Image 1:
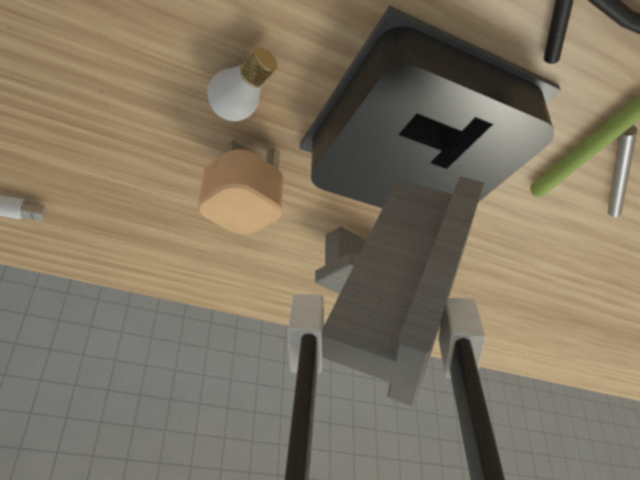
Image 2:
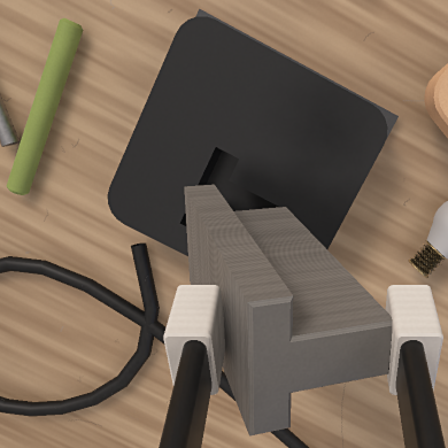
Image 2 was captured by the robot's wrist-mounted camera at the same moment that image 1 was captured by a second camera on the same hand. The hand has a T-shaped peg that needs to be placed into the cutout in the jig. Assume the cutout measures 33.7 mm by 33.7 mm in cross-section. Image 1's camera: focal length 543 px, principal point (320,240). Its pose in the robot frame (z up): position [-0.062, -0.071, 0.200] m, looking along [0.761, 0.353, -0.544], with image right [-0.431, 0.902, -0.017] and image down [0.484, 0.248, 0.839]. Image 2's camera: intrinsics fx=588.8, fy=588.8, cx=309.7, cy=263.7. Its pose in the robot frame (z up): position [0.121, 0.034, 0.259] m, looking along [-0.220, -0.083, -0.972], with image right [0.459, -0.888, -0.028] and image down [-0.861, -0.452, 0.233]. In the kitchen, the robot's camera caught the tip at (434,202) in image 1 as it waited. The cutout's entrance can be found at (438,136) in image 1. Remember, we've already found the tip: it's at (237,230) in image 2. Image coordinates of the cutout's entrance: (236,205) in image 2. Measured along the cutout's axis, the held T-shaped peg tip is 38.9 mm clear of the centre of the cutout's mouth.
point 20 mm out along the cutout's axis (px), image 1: (443,170)
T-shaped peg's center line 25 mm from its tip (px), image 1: (417,243)
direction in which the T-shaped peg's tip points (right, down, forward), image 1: [0.39, -0.66, 0.64]
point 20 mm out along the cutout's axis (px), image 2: (227,212)
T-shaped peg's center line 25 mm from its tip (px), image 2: (256,260)
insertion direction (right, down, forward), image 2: [0.03, -0.23, 0.97]
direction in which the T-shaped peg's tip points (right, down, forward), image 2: [-0.34, -0.40, 0.85]
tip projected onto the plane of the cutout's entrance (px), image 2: (251,212)
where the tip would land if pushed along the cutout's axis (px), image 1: (426,131)

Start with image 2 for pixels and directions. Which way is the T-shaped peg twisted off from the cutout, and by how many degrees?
Counterclockwise, 27°

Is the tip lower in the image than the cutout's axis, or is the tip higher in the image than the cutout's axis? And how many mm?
lower, 3.0 mm

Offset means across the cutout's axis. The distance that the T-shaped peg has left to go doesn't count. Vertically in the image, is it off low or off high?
Low

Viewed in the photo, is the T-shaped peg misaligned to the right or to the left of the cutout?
Right

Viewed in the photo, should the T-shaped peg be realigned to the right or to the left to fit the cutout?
Left

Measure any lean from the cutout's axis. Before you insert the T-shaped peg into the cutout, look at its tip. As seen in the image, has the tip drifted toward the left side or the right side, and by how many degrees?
The left side, 21 degrees

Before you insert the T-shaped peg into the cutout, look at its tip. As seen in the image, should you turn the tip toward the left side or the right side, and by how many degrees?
The right side, 21 degrees

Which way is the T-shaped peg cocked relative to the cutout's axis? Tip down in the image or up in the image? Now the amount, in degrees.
up, 11 deg

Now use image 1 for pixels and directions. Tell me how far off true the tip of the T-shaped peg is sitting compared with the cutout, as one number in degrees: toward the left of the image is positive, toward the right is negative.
-18°
